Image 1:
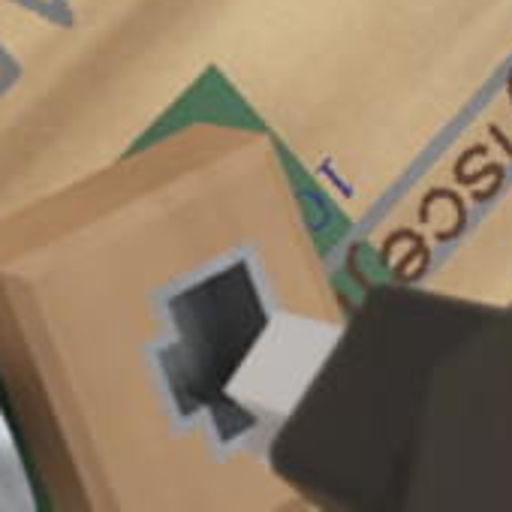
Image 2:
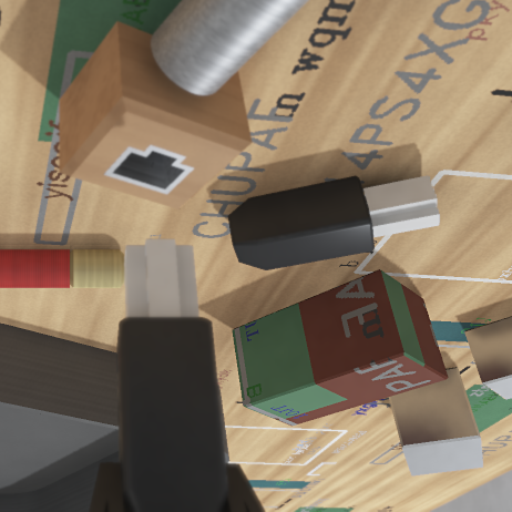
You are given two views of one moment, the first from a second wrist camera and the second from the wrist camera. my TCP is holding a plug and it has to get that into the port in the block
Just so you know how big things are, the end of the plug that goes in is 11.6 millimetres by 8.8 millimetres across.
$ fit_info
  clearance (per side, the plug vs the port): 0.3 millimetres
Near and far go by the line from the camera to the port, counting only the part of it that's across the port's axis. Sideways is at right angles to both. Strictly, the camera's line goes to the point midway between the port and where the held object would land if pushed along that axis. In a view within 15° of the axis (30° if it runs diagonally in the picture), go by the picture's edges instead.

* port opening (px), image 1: (233, 350)
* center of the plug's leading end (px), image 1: (309, 398)
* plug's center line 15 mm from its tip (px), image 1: (400, 431)
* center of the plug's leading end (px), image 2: (157, 253)
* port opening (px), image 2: (148, 171)
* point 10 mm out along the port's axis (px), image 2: (152, 214)
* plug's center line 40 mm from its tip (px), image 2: (171, 492)
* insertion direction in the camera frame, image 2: [-0.01, -0.80, 0.60]
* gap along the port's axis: 19.0 mm
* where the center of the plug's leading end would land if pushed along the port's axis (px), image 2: (150, 168)
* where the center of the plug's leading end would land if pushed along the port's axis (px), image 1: (224, 358)
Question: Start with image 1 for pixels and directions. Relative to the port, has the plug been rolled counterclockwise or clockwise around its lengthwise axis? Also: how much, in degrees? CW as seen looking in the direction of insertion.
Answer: counterclockwise, 28 degrees
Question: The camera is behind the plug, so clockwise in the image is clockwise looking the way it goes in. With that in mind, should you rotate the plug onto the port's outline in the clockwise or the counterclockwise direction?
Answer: Rotate it in the clockwise direction.
